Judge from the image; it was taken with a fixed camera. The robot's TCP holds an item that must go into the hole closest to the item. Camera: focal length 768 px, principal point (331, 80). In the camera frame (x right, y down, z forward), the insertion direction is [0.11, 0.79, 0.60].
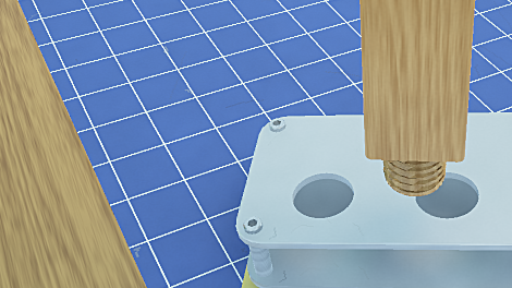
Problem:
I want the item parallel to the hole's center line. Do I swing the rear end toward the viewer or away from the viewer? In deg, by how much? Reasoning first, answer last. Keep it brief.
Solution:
Tip at (414, 173)
50 mm back along its center line: (416, 19)
If it were straight, that would be at (404, 5)
The difference has a component of 13.1 px toward the viewer
At about 2.53 px/mm, that's 13.1 / 2.53 = 5.2 mm
Its rear end leans asin(5.2 / 50) = 6° that way, so its tip points away from the viewer
Final answer: Away, 6°
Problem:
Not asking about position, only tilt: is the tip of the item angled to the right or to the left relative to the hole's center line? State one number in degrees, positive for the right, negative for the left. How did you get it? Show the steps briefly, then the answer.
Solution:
Tip at (414, 173)
50 mm back along its center line: (416, 19)
If it were straight, that would be at (404, 5)
The difference has a component of 12.3 px to the right
At about 4.73 px/mm, that's 12.3 / 4.73 = 2.6 mm
Its rear end leans asin(2.6 / 50) = 3° that way, so its tip points to the left
Final answer: -3
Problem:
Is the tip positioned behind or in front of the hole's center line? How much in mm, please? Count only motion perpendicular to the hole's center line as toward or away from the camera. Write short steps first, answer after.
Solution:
Tip at (414, 173), hole at (446, 194)
Gap along the axis ≈ 16.5 mm
Pushed straight in, it lands at (417, 218)
Its miss has a component of 22.8 px toward the viewer
Scale that way ≈ 2.73 px/mm
Offset = 22.8 / 2.73 = 8.4 mm
Final answer: In front, 8.4 mm
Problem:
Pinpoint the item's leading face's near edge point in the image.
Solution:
(414, 196)
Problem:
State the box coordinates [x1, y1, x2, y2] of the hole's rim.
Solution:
[415, 172, 478, 218]
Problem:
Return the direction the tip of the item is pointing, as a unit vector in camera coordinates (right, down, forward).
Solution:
[0.06, 0.73, 0.68]
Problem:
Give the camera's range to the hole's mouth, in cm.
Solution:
21.5 cm
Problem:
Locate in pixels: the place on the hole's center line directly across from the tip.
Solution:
(445, 150)
